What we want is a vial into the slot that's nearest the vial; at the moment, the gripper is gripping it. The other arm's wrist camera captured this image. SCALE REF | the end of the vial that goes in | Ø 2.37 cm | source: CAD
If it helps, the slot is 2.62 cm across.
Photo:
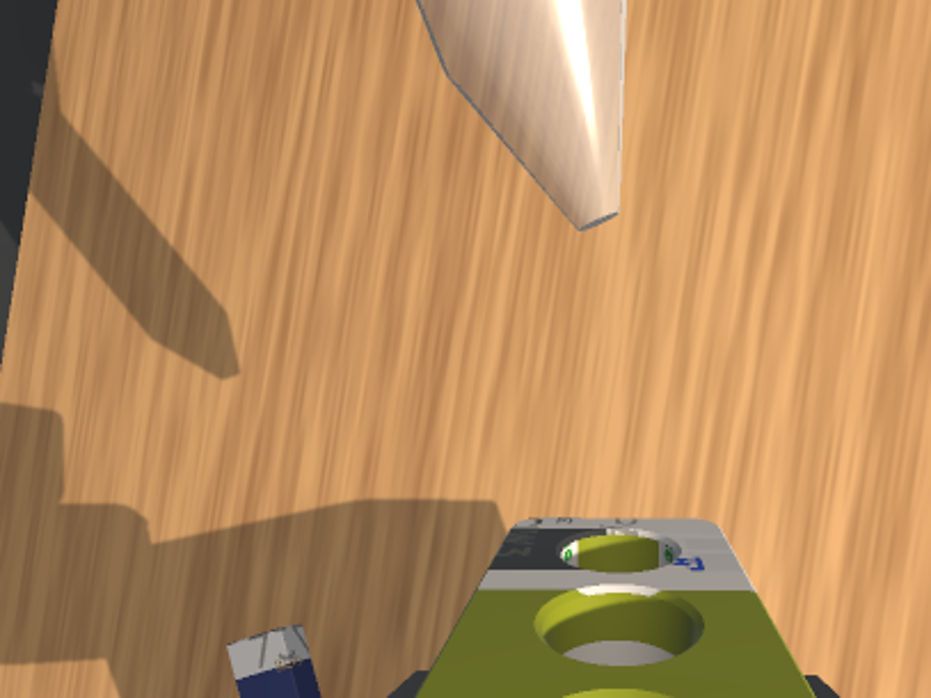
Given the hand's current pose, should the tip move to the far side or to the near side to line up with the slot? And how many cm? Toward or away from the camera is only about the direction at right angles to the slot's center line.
Near side, 0.04 cm

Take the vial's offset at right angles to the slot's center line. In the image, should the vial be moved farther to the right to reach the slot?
Yes

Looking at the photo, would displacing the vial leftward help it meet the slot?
No

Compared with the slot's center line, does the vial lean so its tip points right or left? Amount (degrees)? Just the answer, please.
Right, 20.8°

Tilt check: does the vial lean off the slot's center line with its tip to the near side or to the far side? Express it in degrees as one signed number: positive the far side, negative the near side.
+3.5
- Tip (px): (598, 221)
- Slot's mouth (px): (618, 619)
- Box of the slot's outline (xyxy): [541, 587, 696, 661]
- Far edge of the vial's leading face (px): (598, 225)
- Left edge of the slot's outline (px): (542, 618)
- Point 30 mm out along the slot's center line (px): (620, 442)
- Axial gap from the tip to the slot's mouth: 5.94 cm
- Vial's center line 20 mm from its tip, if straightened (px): (597, 33)
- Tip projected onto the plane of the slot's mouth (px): (600, 617)
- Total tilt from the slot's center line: 21.1°
